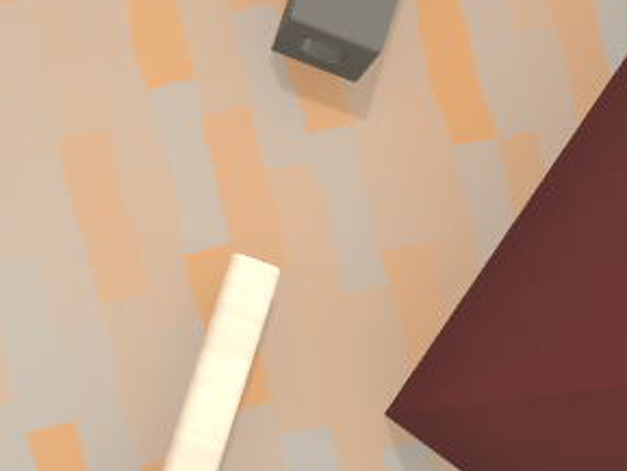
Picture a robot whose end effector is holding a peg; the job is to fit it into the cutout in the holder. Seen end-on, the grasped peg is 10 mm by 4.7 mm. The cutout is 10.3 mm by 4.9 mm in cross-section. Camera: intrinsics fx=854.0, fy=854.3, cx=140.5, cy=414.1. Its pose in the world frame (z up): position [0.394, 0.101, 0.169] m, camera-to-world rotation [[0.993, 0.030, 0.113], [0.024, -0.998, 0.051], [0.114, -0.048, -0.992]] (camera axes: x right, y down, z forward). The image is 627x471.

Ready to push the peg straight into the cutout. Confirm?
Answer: Yes. It's lined up and straight, so push it straight in.
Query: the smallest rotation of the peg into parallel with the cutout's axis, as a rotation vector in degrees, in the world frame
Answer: [0, 0, 0]
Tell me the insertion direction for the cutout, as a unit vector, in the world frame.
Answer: [0.29, 0.96, 0.00]
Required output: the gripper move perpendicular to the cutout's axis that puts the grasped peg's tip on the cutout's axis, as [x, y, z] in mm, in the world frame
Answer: [0.0, 0.0, 0.1]
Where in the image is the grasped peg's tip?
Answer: (256, 263)
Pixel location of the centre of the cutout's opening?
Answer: (324, 52)
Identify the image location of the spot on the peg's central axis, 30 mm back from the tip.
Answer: (208, 410)
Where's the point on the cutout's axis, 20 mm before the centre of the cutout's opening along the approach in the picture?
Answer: (294, 145)
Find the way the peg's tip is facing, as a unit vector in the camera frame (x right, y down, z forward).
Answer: [0.31, -0.95, 0.09]
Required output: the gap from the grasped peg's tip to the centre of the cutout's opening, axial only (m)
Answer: 0.045 m
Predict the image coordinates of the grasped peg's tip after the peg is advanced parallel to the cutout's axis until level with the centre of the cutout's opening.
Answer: (324, 52)
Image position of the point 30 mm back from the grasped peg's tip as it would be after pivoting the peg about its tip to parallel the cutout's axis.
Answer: (208, 410)
